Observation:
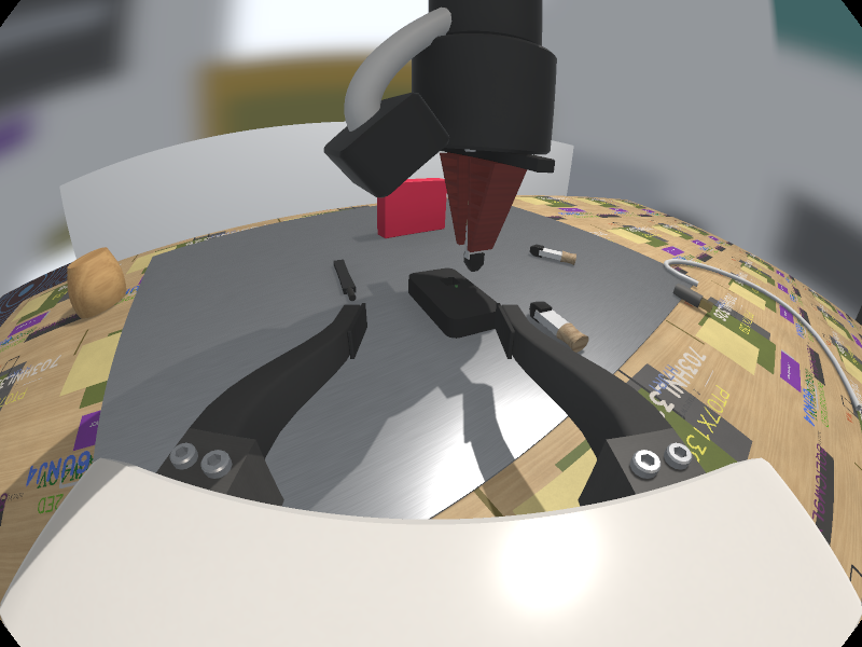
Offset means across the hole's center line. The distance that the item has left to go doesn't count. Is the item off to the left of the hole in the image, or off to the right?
It's off to the right.

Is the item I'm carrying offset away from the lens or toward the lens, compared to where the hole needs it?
It's offset away from the lens.
